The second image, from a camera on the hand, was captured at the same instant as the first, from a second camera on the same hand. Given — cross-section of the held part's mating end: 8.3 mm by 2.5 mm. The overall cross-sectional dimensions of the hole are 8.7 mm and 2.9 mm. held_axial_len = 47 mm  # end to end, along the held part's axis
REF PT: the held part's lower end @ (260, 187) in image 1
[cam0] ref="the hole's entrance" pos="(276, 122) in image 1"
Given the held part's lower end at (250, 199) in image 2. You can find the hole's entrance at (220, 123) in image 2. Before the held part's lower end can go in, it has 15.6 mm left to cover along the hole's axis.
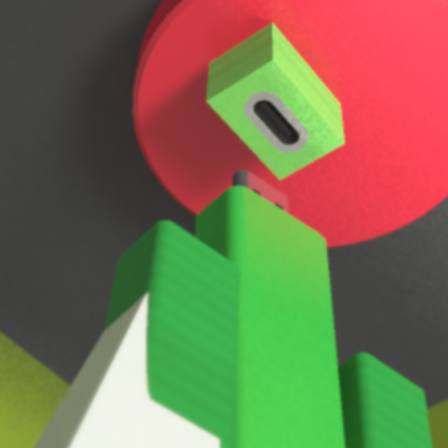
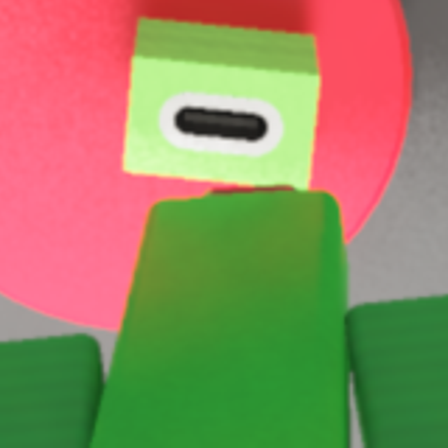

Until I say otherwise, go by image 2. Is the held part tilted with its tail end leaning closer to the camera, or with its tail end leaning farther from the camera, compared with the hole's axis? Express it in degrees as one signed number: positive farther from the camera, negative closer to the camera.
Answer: -1.5
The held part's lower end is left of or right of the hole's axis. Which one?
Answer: Right
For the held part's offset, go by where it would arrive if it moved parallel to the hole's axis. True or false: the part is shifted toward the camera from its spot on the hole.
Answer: True
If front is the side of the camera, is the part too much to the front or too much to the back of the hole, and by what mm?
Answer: Too much to the front, 1 mm.
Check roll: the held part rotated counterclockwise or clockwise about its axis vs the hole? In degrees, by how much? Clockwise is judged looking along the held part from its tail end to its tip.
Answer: Counterclockwise, 12.0°
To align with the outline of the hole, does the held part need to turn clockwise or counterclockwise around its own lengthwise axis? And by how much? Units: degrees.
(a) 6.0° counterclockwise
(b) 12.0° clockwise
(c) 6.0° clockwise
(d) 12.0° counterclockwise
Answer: b
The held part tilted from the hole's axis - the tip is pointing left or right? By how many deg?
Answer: Right, 3.5°
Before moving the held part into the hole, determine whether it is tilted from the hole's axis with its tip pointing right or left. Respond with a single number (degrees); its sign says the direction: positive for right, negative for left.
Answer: +3.5
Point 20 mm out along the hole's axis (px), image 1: (278, 219)
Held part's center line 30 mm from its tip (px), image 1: (266, 388)
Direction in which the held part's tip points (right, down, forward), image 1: [-0.03, -0.68, 0.73]
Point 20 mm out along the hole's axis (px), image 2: (219, 232)
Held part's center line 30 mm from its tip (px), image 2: (228, 408)
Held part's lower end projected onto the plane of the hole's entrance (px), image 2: (248, 117)
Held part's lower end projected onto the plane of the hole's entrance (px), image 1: (260, 114)
